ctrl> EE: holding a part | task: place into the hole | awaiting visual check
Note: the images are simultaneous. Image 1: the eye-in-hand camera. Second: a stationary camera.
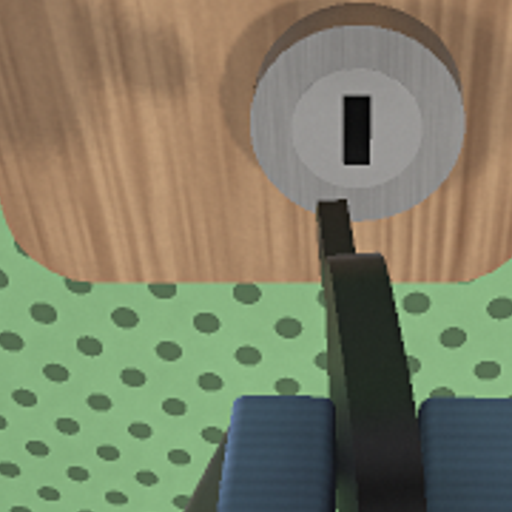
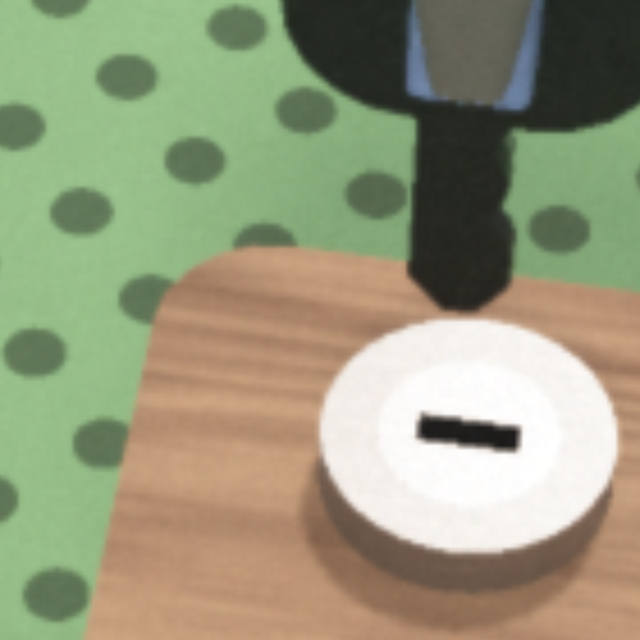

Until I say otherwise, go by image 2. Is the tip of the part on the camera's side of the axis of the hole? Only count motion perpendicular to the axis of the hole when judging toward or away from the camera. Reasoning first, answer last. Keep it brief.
Image 2: tip at [460, 300], hole at [468, 433]
Image 1: tip at [330, 218], hole at [356, 131]
Let g be the gap along the axis, d the offset away from image 2's camera, and s the offset to the right in image 2
s ≈ -1.4 mm
In image 2 it looks 9.6 mm out along the axis: 0.62 g + 0.78 d = 9.6
In image 1 it looks -2.1 mm across the axis (right is positive): 0.99 d + 0.12 s = -2.1
Solving: g = 17.9 mm, d = -2.0 mm
So: Yes
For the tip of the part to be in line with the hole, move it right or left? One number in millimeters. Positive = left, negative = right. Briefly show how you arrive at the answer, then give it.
Tip at [460, 300], hole at [468, 433]
Gap along the axis ≈ 17.8 mm
Pushed straight in, it lands at [448, 451]
Its miss has a component of 18.4 px left
Scale that way ≈ 13.27 px/mm
Offset = 18.4 / 13.27 = 1.4 mm
So: -1.4
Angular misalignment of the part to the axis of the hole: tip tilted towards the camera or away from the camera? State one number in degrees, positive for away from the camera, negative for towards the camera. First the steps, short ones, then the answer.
If it were straight, the part would be seen about 40° from end-on
It's seen about 47° from end-on
Its rear end leans 47 - 40 = 7° away from the camera, so its tip points towards the camera
So: -7
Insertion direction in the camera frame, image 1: [0.05, -0.72, 0.69]
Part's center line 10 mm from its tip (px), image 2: [467, 198]
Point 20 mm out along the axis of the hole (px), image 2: [482, 262]
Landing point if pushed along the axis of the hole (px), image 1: [337, 120]
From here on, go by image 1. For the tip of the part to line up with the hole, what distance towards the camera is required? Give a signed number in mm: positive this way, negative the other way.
-1.1
